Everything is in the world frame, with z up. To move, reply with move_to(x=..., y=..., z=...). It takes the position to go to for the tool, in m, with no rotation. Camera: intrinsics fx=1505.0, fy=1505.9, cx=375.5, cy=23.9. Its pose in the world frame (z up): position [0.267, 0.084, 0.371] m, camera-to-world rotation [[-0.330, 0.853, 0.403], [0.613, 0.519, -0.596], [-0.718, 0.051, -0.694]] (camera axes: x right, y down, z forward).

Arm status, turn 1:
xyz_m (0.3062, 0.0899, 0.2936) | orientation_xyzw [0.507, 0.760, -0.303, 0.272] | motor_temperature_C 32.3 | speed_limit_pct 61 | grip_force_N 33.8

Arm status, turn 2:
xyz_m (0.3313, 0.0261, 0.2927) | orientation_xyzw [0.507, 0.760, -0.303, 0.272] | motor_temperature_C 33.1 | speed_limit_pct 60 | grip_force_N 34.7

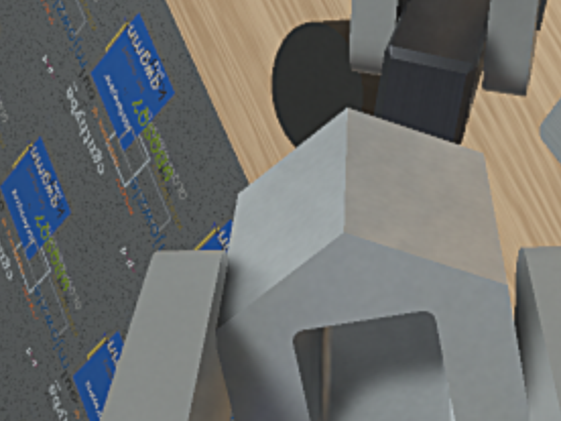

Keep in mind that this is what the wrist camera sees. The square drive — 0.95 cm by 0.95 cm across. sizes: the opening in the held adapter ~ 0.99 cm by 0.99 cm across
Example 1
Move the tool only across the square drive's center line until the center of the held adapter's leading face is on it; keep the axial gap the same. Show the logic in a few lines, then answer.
Now at (0.3313, 0.0261, 0.2927)
Move by (0.0014, 0.0001, -0.0001)
x: 0.3313 + 0.0014 = 0.3327
y: 0.0261 + 0.0001 = 0.0262
z: 0.2927 - 0.0001 = 0.2926
So: move_to(x=0.3327, y=0.0262, z=0.2926)
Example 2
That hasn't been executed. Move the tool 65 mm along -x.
move_to(x=0.2663, y=0.0261, z=0.2927)
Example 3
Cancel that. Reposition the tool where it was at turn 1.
move_to(x=0.3062, y=0.0899, z=0.2936)
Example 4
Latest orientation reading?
[0.507, 0.760, -0.303, 0.272]
